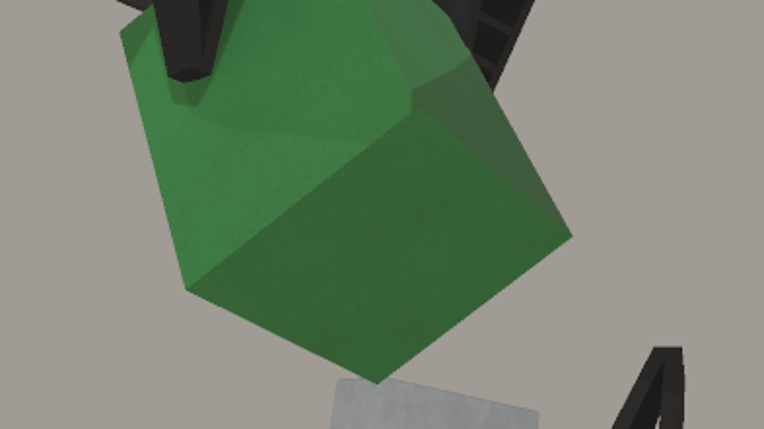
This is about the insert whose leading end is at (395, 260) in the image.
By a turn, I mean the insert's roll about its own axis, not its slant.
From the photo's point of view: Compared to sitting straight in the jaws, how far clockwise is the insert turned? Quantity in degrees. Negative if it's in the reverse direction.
15

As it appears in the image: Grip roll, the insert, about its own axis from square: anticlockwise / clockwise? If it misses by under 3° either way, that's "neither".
clockwise
